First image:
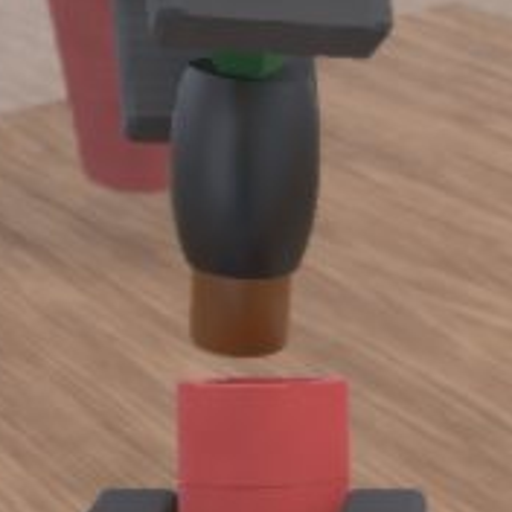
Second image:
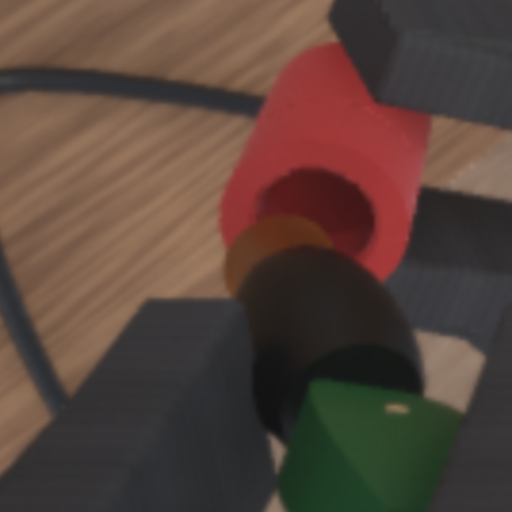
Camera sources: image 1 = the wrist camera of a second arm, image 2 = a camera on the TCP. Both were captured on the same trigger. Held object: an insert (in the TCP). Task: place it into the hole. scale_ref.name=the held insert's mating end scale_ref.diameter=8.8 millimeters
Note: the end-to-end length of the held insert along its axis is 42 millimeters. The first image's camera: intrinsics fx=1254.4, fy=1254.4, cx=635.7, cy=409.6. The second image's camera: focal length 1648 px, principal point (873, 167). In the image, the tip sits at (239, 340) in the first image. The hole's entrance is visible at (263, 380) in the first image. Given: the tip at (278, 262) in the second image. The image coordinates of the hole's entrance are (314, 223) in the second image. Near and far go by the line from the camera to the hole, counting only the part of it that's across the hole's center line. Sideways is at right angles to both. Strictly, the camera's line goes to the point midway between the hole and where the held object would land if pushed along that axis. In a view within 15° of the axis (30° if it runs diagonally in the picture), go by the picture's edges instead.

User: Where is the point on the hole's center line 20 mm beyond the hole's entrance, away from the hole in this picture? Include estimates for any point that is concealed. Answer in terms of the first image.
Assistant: (258, 159)

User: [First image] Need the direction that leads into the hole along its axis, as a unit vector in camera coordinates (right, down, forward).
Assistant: [0.00, 1.00, 0.08]

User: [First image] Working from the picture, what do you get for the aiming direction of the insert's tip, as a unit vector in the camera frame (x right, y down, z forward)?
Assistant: [-0.16, 0.91, 0.39]

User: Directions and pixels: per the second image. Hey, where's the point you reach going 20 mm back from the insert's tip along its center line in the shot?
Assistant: (337, 375)

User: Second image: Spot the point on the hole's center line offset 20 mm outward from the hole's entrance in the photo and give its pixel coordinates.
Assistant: (274, 344)

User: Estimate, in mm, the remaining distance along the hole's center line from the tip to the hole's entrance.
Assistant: 4 mm

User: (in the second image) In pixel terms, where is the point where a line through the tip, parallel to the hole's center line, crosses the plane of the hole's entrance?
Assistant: (285, 242)

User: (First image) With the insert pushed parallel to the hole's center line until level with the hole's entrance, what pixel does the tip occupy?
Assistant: (240, 379)

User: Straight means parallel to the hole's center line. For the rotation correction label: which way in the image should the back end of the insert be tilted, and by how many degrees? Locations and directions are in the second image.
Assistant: Left, 19°

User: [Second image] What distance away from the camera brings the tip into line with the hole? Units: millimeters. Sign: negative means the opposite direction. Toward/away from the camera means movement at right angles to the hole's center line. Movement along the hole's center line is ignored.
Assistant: -3

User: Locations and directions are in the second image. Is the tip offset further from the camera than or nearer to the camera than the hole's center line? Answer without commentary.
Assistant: further

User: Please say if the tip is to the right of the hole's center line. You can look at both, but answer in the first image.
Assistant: no

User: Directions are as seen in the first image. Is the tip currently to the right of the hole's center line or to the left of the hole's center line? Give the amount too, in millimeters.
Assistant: left, 2 mm
